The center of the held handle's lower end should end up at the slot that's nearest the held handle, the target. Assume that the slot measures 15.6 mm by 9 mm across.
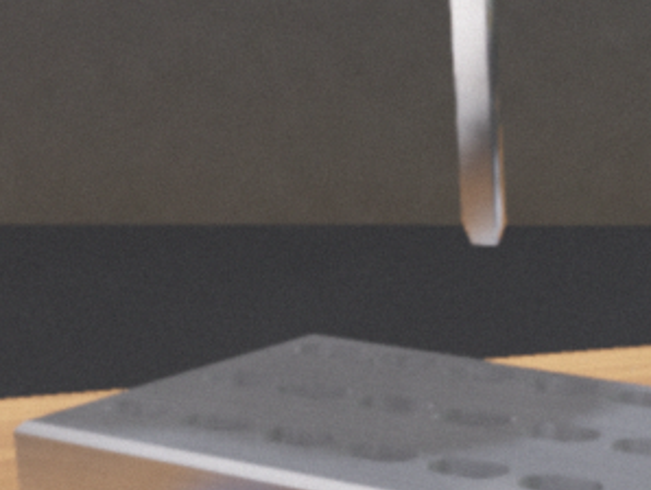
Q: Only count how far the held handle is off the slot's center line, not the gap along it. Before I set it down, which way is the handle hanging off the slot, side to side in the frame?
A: Right

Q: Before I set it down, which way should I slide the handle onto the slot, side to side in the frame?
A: Left

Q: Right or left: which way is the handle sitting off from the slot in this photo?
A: right
